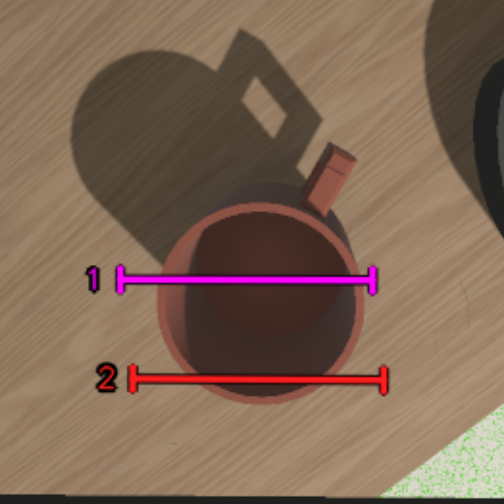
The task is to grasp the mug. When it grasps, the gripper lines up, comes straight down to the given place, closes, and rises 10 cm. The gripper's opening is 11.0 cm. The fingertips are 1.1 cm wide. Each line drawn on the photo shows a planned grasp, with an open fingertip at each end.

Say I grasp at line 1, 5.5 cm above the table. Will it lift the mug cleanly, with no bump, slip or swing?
Yes
